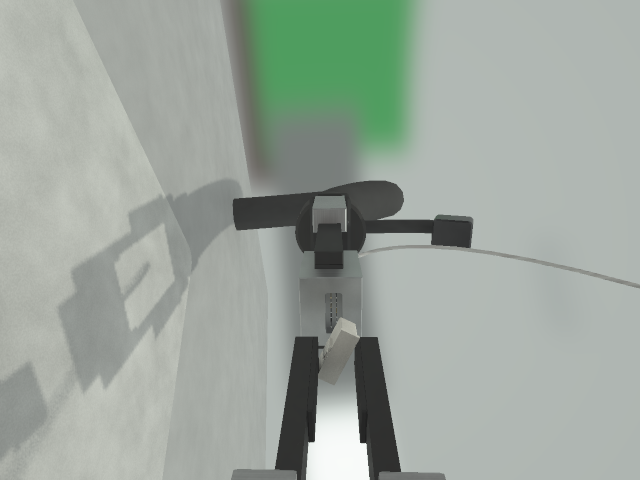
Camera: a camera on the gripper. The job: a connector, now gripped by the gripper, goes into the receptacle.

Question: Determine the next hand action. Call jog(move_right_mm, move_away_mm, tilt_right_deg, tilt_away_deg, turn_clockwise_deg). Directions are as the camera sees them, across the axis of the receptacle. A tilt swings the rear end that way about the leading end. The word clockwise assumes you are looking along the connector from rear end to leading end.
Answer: jog(-1.5, -1.5, 0, 6, -26)
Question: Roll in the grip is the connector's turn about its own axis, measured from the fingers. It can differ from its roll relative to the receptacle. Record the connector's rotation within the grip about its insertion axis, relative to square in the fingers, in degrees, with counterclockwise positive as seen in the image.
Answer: -26°
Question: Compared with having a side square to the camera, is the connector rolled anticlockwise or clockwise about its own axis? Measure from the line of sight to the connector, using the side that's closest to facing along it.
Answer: clockwise
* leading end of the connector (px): [337, 341]
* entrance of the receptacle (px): [333, 313]
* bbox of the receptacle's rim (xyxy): [325, 293, 342, 333]
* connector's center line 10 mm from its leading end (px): [337, 351]
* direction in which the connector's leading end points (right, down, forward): [0.03, -0.19, 0.98]
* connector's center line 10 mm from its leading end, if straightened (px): [337, 353]
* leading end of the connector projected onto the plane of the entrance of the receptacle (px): [336, 316]
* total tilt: 6°
